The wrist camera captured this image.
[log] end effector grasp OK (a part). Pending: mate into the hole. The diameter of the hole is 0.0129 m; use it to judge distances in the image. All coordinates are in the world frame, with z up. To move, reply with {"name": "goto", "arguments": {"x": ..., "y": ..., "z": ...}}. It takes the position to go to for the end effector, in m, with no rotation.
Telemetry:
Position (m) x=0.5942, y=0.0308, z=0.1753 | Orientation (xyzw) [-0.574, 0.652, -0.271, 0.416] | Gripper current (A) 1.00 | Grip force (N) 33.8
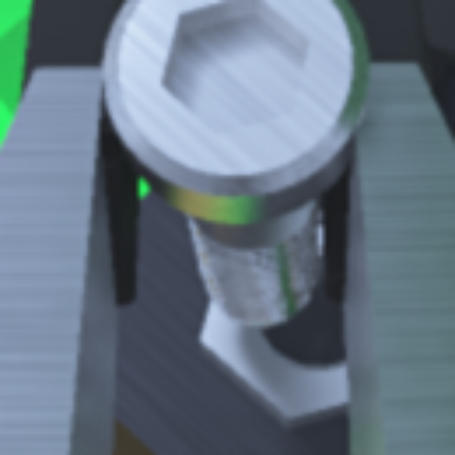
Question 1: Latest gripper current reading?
1.00 A
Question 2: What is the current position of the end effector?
x=0.5942, y=0.0308, z=0.1753
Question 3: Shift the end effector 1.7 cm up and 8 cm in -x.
{"name": "goto", "arguments": {"x": 0.5142, "y": 0.0308, "z": 0.1923}}
